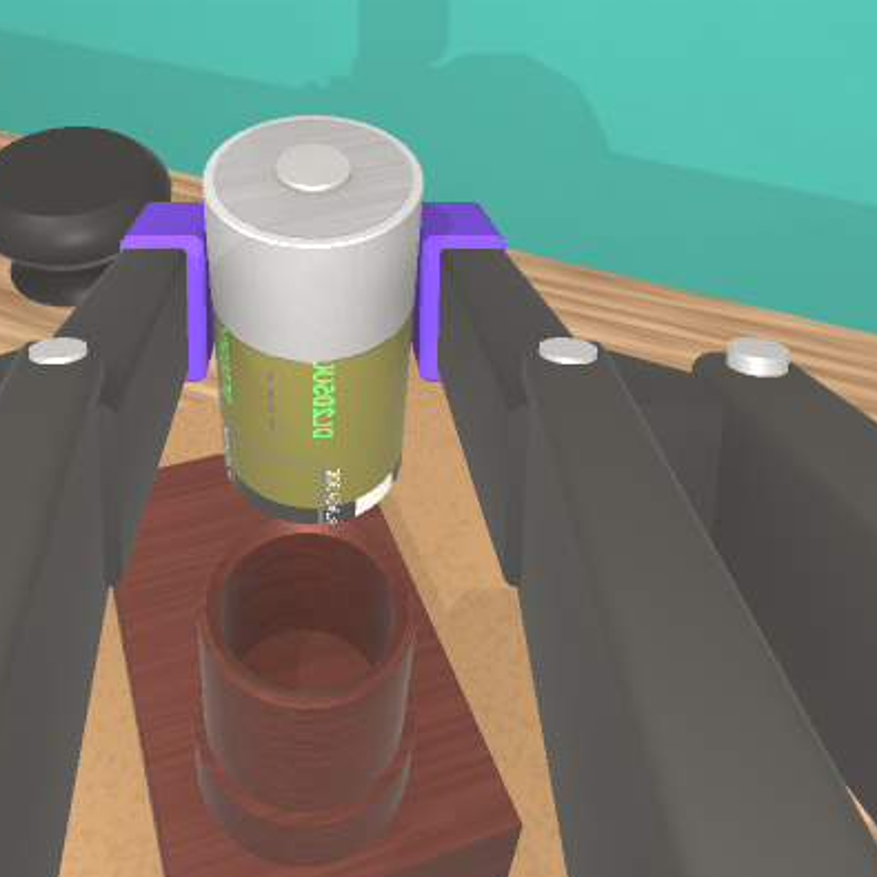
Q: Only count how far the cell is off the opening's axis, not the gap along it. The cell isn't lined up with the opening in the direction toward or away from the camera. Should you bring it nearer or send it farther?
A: Nearer
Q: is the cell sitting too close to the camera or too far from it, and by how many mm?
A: too far from the camera, 9.0 mm
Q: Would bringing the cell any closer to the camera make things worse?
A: No
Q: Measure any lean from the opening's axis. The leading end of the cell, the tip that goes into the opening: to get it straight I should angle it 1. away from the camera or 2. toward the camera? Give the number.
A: 2
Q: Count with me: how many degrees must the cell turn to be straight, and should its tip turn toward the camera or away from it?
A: 2 degrees, toward the camera.
